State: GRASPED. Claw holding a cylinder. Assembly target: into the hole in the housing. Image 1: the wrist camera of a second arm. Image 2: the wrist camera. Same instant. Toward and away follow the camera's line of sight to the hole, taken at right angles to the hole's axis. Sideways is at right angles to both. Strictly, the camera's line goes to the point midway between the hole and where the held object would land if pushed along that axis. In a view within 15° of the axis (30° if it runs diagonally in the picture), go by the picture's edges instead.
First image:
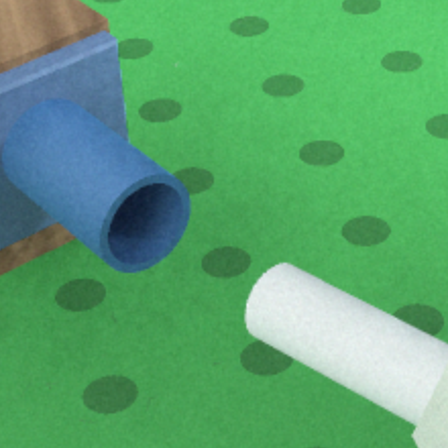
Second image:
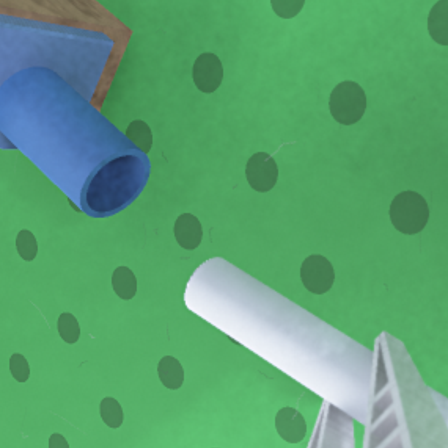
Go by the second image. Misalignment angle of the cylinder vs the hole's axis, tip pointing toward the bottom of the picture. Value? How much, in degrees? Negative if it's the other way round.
9.3
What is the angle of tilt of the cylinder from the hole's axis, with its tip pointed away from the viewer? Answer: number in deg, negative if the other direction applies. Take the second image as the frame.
5.5
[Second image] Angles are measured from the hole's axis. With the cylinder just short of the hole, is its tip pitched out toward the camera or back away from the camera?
Back away from the camera
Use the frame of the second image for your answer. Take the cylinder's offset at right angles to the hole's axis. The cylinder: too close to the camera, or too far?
Too close
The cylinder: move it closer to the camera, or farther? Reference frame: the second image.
Farther
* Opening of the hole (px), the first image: (146, 224)
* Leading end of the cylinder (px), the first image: (269, 298)
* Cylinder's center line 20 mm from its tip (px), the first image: (351, 342)
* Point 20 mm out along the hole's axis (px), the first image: (202, 268)
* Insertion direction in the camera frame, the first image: [-0.62, -0.38, 0.69]
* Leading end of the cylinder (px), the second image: (204, 282)
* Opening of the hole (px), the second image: (116, 184)
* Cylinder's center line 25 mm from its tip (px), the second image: (280, 331)
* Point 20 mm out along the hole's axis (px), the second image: (163, 228)
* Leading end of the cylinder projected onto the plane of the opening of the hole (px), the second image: (100, 183)
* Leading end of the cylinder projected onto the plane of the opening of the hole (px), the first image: (144, 201)
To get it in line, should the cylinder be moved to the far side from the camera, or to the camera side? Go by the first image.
To the far side from the camera, 4.6 mm.
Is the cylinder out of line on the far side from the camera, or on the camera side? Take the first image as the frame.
On the camera side, 4.6 mm.
